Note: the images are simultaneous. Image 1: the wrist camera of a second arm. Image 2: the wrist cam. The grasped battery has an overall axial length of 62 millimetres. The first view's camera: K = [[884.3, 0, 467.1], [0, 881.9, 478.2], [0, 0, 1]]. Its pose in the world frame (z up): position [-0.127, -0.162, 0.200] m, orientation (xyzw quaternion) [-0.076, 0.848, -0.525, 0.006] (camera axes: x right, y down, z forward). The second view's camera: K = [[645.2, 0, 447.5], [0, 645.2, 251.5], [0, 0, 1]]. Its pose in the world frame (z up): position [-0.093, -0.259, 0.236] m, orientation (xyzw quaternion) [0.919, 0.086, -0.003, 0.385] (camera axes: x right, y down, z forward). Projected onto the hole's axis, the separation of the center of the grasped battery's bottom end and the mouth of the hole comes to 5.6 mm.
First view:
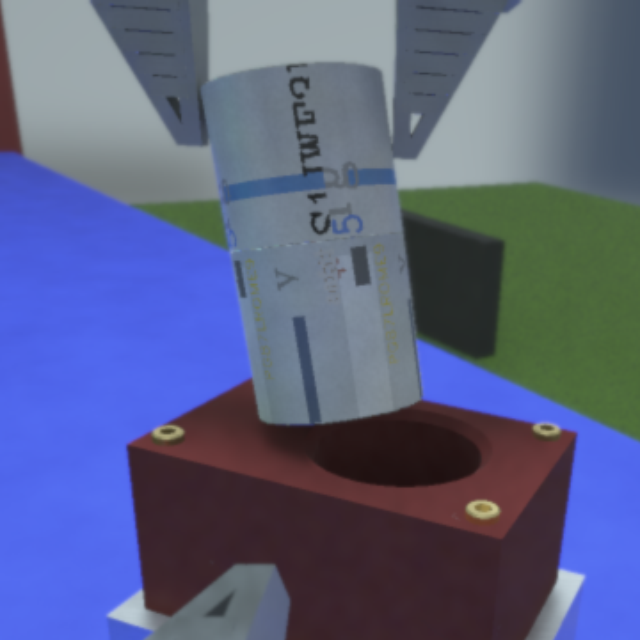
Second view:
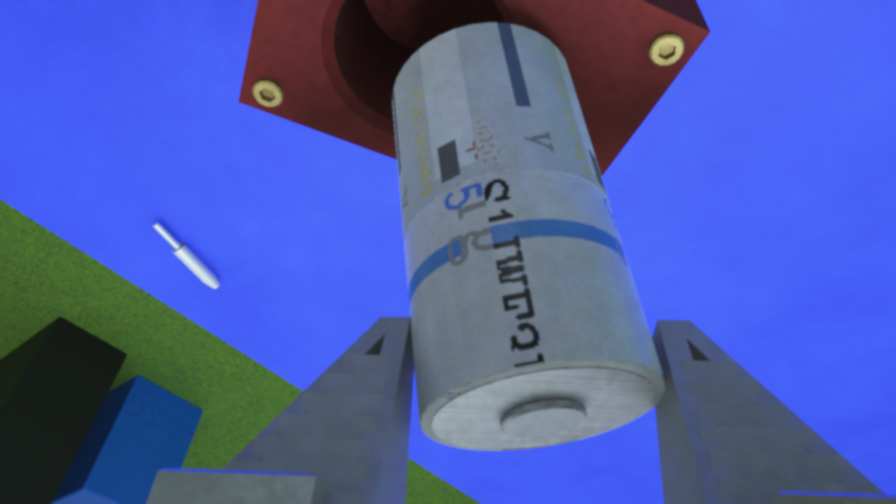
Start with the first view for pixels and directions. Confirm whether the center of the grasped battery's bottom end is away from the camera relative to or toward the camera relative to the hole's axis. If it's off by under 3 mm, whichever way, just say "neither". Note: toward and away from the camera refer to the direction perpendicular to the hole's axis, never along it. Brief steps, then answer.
The first view: leading end at (342, 406), hole at (399, 443)
The second view: leading end at (481, 96), hole at (420, 58)
Let g be the gap along the axis, d the offset away from the first view's camera, and s the offset to the right in the first view
s ≈ -11.4 mm
In the first view it looks 7.1 mm out along the axis: 0.91 g + 0.42 d + 0.01 s = 7.1
In the second view it looks 4.2 mm out along the axis: 0.49 g + 0.84 d + 0.24 s = 4.2
Solving: g = 5.6 mm, d = 5.0 mm
Final answer: away
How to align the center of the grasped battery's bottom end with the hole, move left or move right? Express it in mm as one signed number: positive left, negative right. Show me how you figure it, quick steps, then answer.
Leading end at (342, 406), hole at (399, 443)
Gap along the axis ≈ 5.6 mm
Pushed straight in, it lands at (342, 431)
Its miss has a component of 56.8 px left
Scale that way ≈ 4.98 px/mm
Offset = 56.8 / 4.98 = 11.4 mm
Final answer: -11.4
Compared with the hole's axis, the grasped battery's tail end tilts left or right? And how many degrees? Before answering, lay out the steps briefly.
Leading end at (342, 406)
50 mm back along its center line: (302, 144)
If it were straight, that would be at (344, 143)
The difference has a component of 45.6 px left
At about 5.61 px/mm, that's 45.6 / 5.61 = 8.1 mm
Its tail end leans asin(8.1 / 50) = 9° that way, so its leading end points right
Final answer: left, 9 degrees
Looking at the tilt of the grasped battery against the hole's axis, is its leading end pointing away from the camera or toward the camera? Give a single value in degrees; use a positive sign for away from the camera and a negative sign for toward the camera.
-12
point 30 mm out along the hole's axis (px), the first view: (404, 297)
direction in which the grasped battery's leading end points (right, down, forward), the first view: [0.11, 0.96, 0.27]
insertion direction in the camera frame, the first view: [-0.07, 0.89, 0.45]
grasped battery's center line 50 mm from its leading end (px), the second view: (527, 339)
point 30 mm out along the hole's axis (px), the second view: (400, 153)
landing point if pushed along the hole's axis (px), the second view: (482, 81)
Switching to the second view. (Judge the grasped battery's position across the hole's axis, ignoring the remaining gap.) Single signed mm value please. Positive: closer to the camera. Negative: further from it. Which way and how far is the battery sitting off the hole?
-3.0
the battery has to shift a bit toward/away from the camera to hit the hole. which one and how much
toward, 3.0 mm
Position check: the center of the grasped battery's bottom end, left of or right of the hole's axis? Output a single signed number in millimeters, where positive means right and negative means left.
+12.2
